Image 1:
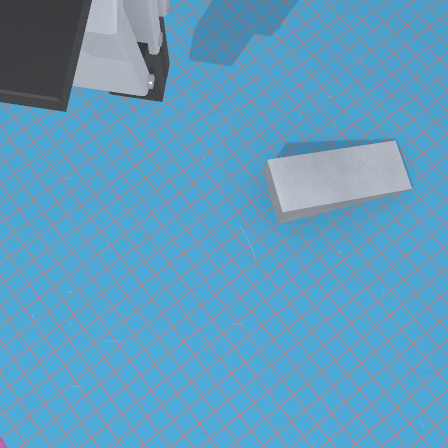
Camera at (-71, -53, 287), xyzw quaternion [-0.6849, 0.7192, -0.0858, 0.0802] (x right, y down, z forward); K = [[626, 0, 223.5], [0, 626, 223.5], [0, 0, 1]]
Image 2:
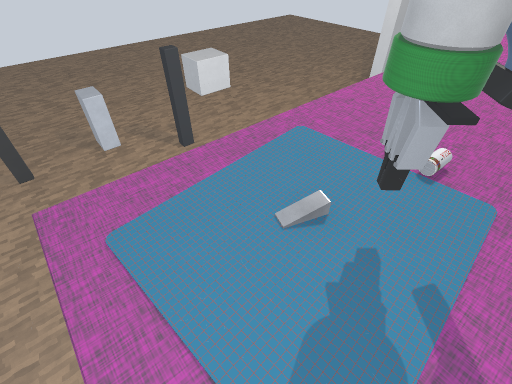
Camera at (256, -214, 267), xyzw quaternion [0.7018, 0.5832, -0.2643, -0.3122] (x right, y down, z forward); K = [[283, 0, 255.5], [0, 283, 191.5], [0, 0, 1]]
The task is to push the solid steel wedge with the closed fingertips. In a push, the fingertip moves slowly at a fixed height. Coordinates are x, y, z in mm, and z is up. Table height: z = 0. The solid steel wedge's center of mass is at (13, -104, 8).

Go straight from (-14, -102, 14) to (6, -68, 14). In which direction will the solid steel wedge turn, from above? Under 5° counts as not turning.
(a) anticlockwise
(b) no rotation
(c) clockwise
c
